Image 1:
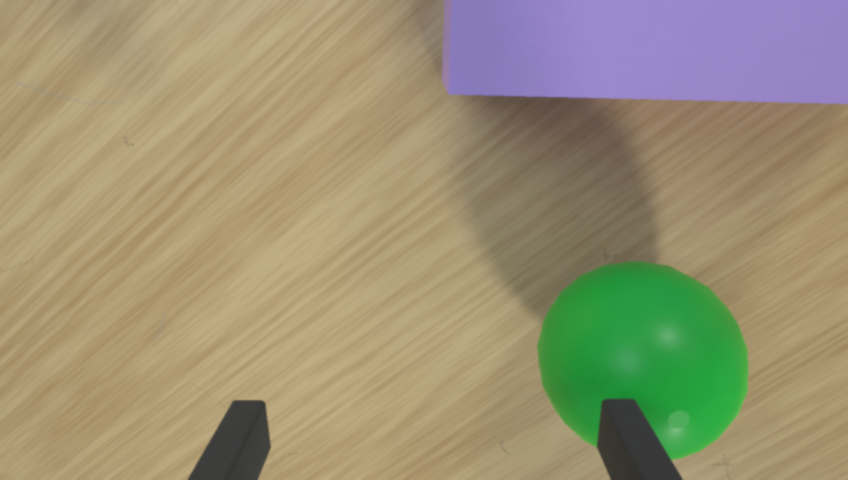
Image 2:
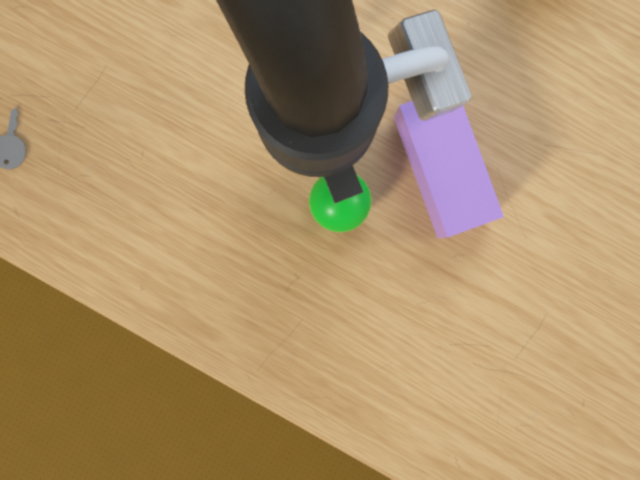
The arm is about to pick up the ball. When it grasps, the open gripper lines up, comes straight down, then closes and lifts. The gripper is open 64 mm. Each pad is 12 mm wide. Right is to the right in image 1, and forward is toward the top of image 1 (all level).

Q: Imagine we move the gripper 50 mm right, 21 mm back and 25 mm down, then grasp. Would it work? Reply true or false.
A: false

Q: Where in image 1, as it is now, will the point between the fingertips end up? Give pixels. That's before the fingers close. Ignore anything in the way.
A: (632, 429)

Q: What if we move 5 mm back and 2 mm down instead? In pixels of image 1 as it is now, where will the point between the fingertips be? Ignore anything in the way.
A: (432, 437)

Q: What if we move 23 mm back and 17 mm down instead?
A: (432, 456)

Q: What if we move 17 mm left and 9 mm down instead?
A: (355, 392)

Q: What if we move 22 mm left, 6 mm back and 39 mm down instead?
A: (348, 347)

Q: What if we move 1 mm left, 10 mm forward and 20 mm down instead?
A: (427, 328)
